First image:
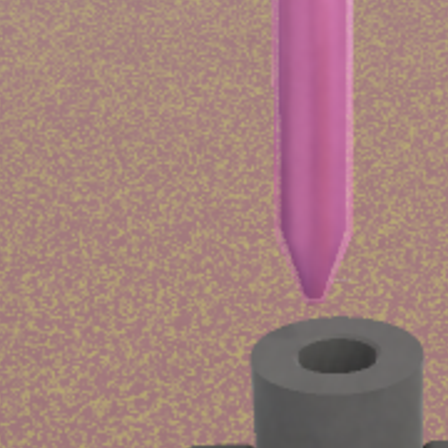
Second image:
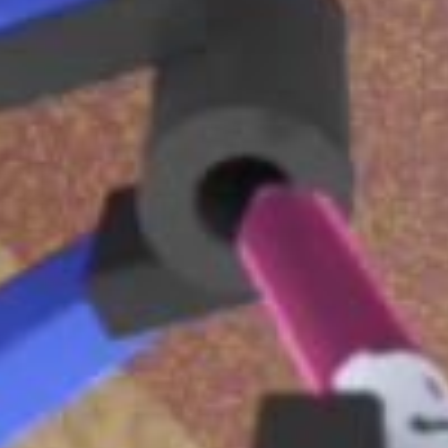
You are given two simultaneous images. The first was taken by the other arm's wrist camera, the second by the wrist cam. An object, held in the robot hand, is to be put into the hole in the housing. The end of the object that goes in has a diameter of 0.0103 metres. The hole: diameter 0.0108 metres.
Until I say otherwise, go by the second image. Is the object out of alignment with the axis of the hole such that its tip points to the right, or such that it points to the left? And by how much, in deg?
14.4 degrees left

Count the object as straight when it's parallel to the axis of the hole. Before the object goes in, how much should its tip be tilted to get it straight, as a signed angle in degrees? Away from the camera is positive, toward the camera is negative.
-5.0°

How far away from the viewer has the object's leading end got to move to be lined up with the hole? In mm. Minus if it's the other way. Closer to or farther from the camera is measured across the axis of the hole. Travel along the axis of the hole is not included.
4.1

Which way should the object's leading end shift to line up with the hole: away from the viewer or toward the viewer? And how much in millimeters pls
4.1 mm away

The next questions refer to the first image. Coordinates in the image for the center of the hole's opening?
[336, 352]

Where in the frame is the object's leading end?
[314, 303]

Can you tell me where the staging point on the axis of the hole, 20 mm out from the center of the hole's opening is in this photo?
[333, 210]

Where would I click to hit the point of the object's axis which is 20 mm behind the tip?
[313, 152]

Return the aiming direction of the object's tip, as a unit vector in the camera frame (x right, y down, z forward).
[0.01, 0.99, 0.13]

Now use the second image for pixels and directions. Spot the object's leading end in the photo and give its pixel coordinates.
[267, 196]

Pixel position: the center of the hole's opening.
[246, 202]

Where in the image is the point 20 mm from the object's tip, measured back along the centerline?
[317, 282]

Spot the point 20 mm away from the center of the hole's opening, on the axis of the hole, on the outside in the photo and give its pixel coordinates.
[241, 304]

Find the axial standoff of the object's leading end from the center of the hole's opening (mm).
5.7

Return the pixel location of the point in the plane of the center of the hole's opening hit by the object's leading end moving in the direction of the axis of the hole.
[268, 169]

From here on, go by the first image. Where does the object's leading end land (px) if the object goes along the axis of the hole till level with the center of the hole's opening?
[315, 341]

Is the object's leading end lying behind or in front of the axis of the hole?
Behind

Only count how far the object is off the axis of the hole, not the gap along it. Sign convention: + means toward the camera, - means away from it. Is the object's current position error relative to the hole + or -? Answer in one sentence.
The error is -.
